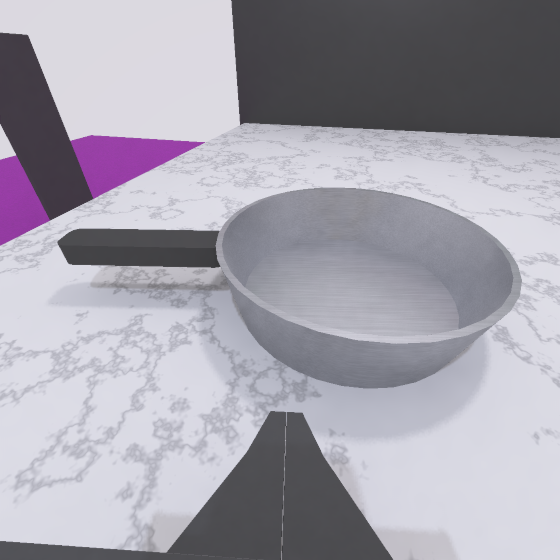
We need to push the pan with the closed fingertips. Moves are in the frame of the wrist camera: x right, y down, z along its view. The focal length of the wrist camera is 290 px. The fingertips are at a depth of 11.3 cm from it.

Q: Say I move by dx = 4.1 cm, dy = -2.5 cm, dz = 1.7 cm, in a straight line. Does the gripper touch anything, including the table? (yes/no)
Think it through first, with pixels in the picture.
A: Path of the gripper's tip: (286, 420) to (376, 347)
Height above the table: 1.8 cm to 2.7 cm
After 3.4 cm, a finger hits the pan at (349, 360).
Answer: yes

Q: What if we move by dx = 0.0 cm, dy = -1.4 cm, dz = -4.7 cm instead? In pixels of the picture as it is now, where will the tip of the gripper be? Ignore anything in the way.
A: (290, 459)

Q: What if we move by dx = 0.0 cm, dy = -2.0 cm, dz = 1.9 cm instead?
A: (285, 356)
